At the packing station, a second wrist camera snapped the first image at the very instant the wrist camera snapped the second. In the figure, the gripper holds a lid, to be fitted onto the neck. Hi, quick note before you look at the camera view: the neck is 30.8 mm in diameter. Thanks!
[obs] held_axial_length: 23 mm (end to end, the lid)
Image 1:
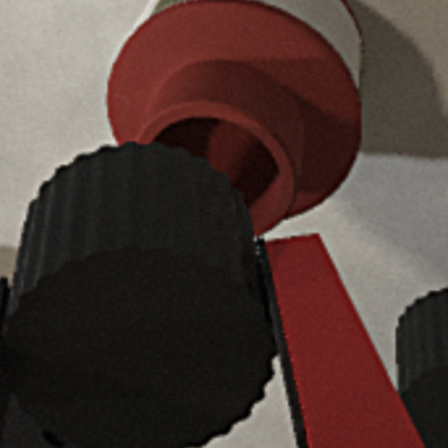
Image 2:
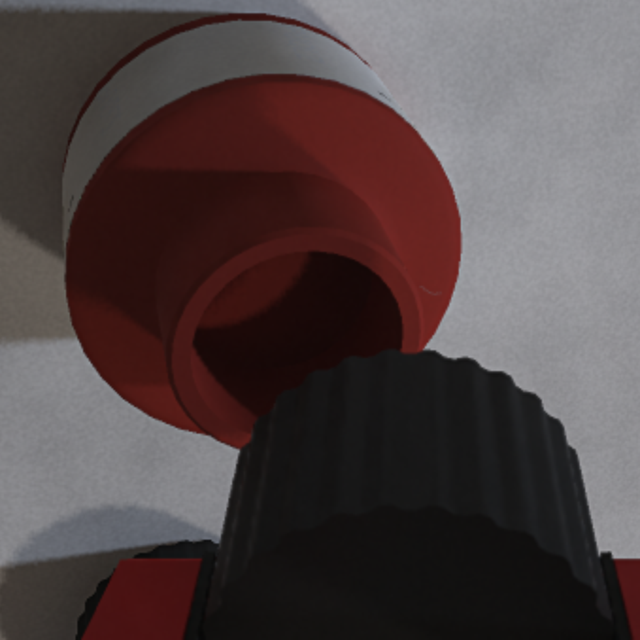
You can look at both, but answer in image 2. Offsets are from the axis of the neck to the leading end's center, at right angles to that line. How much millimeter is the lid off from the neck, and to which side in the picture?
5.0 mm to the right
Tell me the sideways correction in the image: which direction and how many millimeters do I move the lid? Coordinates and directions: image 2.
Left, 5.0 mm
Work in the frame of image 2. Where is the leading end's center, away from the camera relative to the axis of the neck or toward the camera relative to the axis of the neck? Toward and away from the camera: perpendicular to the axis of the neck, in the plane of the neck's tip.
away
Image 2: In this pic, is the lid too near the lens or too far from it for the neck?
Too far
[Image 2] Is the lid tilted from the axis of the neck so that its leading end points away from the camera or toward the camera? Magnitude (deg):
away, 6°
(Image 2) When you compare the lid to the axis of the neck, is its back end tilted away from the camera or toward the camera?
toward
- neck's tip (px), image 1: (211, 176)
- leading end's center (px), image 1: (138, 239)
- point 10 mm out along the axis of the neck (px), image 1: (200, 211)
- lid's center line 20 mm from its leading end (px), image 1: (138, 341)
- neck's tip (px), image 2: (299, 347)
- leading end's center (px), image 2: (407, 501)
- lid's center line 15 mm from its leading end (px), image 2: (407, 610)
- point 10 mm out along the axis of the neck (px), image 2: (316, 396)
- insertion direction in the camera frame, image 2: [-0.27, -0.35, 0.90]
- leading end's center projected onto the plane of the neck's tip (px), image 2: (355, 374)
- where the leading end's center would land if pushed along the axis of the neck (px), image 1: (171, 153)
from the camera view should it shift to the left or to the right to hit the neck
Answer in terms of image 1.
to the right
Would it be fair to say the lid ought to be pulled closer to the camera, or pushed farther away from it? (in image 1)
pushed
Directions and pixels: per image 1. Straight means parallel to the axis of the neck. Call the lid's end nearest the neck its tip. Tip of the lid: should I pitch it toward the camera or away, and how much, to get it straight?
Toward, 6°
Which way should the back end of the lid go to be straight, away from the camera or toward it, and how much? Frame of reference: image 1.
Away from the camera, 6 degrees.
